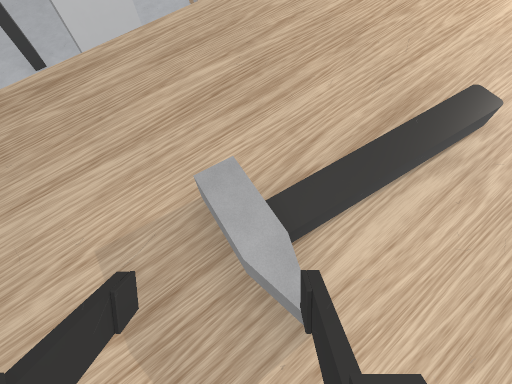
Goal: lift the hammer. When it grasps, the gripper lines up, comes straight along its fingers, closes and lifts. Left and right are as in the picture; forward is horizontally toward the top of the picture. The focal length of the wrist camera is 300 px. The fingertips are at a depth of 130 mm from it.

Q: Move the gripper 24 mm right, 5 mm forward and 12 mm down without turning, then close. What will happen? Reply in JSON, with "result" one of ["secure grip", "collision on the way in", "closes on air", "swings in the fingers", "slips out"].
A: {"result": "swings in the fingers"}
